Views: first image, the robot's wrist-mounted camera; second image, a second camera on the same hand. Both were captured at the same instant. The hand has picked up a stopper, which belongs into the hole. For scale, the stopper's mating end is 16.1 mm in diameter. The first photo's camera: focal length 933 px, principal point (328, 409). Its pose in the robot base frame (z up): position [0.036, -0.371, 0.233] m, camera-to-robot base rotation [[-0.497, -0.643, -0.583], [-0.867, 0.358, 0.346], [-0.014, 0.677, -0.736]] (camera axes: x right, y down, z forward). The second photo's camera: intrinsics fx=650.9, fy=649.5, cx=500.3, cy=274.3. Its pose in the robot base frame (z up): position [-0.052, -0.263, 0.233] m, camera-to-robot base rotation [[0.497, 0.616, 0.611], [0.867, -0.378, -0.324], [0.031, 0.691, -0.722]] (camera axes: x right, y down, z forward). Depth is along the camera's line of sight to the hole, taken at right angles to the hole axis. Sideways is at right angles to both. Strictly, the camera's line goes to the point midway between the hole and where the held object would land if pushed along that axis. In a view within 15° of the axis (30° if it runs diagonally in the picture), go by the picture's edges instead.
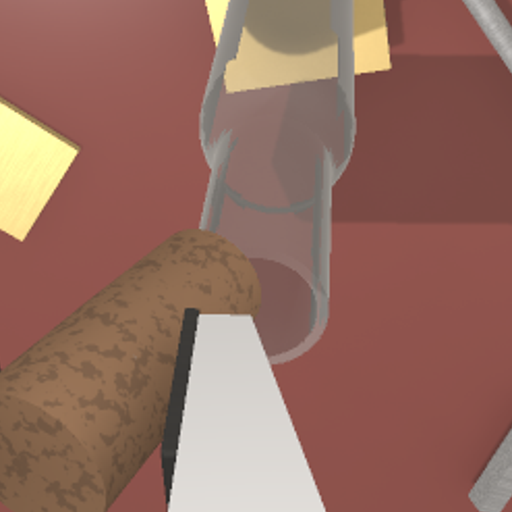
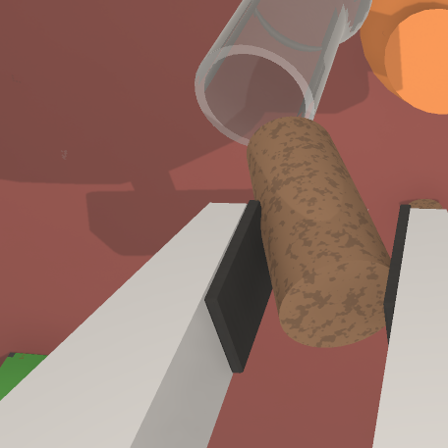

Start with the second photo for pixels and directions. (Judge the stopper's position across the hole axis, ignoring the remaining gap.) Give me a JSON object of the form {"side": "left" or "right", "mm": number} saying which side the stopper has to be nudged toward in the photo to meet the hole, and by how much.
{"side": "left", "mm": 8.5}
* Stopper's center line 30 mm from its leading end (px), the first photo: (70, 423)
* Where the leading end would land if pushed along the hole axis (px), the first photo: (212, 261)
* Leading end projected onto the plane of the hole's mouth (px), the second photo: (296, 138)
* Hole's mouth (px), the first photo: (256, 309)
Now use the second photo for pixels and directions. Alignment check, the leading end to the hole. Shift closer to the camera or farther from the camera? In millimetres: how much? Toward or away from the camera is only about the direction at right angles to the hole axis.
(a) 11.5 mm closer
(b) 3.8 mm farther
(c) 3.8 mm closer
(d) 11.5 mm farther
c
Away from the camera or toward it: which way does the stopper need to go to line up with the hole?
toward
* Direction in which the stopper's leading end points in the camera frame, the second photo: [-0.39, -0.68, 0.62]
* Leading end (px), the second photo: (291, 153)
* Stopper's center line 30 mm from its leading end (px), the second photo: (331, 271)
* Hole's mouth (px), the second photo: (255, 100)
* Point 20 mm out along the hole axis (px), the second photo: (222, 167)
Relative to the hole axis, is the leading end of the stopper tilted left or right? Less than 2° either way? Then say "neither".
Left
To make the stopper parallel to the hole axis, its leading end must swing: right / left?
Right
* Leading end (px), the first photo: (208, 282)
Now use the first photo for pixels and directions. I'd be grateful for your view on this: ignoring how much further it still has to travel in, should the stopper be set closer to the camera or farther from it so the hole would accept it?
farther
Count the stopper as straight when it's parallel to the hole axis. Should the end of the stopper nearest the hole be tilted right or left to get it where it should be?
left
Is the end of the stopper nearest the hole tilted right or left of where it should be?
right
